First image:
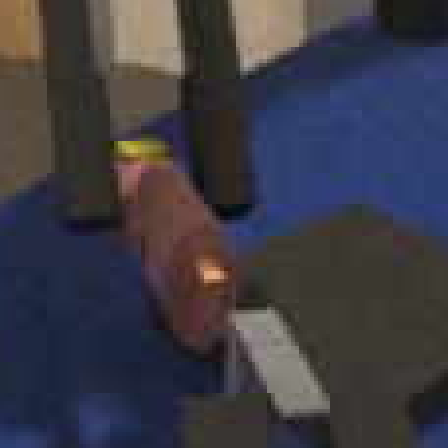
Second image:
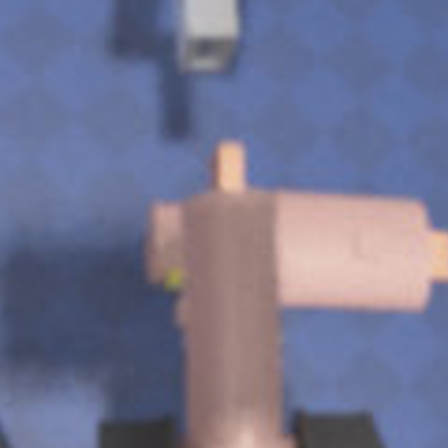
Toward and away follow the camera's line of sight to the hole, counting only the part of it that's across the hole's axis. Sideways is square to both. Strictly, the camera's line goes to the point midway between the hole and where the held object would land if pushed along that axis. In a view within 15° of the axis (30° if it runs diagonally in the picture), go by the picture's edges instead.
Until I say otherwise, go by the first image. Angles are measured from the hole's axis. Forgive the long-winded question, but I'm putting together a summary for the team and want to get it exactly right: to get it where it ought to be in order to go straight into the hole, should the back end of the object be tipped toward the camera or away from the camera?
Toward

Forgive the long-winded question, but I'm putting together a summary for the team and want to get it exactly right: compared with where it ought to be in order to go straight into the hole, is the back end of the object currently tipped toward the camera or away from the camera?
Away

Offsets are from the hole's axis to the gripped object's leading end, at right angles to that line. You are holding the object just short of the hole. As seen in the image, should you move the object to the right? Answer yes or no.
Yes

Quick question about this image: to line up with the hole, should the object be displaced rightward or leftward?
It should be displaced rightward.
